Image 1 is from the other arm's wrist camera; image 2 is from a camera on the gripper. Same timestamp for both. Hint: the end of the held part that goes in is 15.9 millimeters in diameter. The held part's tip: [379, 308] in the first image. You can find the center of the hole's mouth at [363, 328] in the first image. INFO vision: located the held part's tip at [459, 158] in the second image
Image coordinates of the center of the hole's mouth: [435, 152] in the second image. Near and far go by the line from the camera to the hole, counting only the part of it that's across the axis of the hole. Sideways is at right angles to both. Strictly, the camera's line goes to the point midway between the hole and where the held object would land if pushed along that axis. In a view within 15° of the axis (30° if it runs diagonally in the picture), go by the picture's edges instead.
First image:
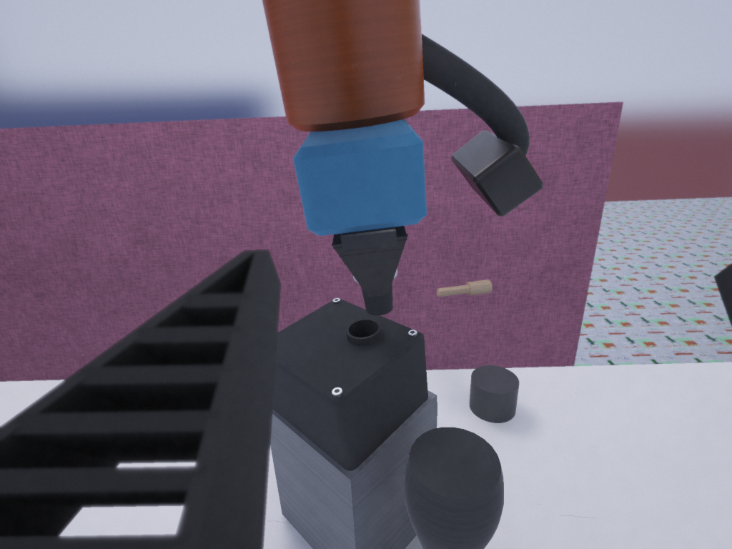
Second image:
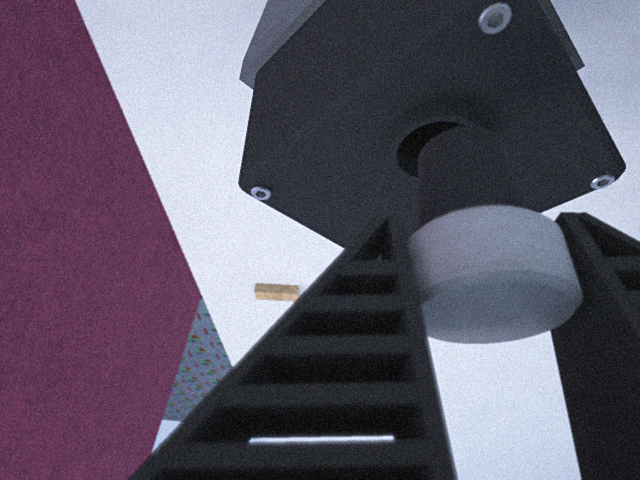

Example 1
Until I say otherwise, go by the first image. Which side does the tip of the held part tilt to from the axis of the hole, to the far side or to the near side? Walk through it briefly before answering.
If it were straight, the held part would be seen about 58° from end-on
It's seen about 60° from end-on
Its rear end leans 60 - 58 = 2° to the far side, so its tip points to the near side
=> near side
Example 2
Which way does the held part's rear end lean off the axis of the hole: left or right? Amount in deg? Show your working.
Tip at [379, 308]
10 mm back along its center line: [377, 291]
If it were straight, that would be at [377, 291]
The difference has a component of 0.1 px right
At about 1.95 px/mm, that's 0.1 / 1.95 = 0.1 mm
Its rear end leans asin(0.1 / 10) = 1° that way, so its tip points left
=> 1 degree right
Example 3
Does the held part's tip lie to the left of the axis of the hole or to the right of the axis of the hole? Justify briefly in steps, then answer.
Tip at [379, 308], hole at [363, 328]
Gap along the axis ≈ 11.5 mm
Pushed straight in, it lands at [381, 326]
Its miss has a component of 18.3 px right
Scale that way ≈ 1.86 px/mm
Offset = 18.3 / 1.86 = 9.8 mm
=> right
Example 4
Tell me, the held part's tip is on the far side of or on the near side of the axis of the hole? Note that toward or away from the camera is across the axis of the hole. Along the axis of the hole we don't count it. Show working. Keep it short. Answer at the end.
The first image: tip at [379, 308], hole at [363, 328]
The second image: tip at [459, 158], hole at [435, 152]
Let g be the gap along the axis, d the offset away from the first image's camera, and s the offset to the right in the first image
s ≈ 9.8 mm
In the first image it looks 8.9 mm out along the axis: 0.83 g + 0.56 d - 0.02 s = 8.9
In the second image it looks 3.7 mm across the axis (right is positive): -0.96 d + 0.29 s = 3.7
Solving: g = 11.6 mm, d = -0.9 mm
=> near side
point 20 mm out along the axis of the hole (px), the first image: [358, 296]
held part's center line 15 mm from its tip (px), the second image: [473, 229]
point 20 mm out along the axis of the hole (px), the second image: [451, 231]
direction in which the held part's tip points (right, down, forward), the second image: [0.04, -0.84, 0.55]
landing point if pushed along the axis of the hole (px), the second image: [449, 113]
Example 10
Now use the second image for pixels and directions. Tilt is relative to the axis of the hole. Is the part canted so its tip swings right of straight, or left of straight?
Right
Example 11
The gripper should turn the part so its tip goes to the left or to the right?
So the tip goes to the left.
